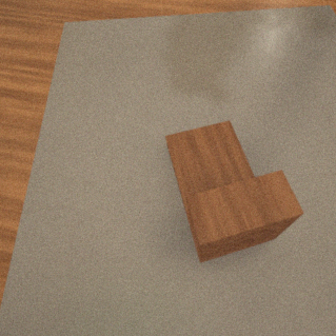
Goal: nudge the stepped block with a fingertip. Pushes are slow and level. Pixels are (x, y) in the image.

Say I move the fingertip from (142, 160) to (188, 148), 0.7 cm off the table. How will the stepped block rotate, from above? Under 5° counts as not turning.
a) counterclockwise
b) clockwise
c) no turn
b
